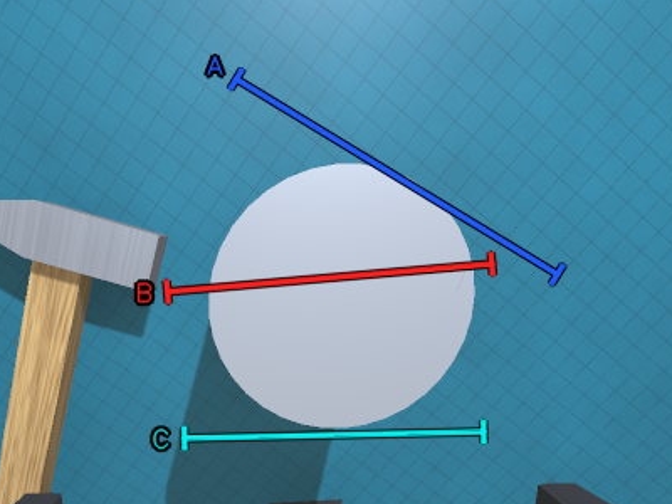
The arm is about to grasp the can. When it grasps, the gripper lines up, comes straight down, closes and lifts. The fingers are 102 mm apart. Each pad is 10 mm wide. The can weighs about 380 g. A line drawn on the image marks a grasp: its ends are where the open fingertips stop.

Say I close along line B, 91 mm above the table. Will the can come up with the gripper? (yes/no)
yes
